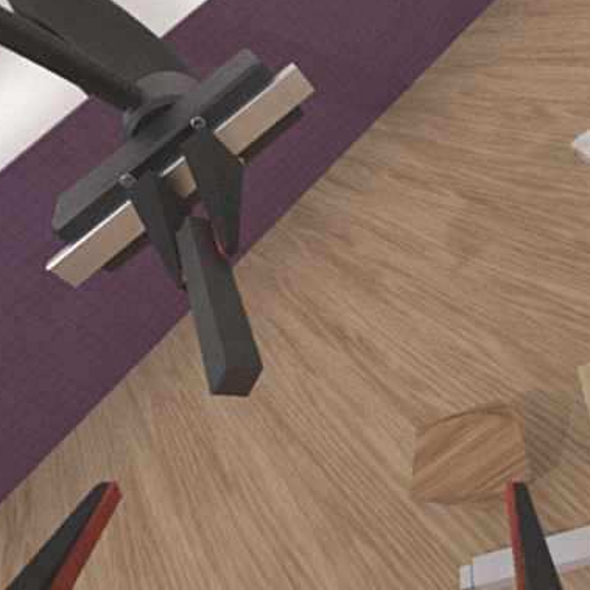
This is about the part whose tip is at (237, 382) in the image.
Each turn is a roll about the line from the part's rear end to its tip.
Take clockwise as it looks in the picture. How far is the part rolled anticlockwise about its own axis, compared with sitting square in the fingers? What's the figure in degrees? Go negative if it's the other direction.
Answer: +26
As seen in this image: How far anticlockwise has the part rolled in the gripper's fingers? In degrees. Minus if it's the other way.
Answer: +26
